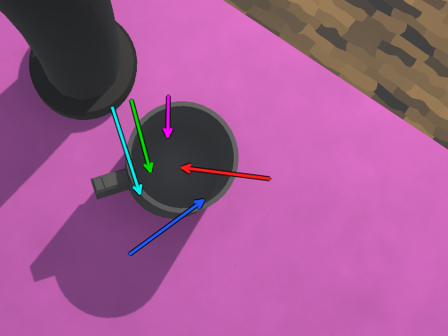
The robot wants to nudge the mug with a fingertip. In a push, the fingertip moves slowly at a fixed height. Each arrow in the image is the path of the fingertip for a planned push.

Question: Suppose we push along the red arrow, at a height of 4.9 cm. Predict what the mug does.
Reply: It slides along with almost no turn.
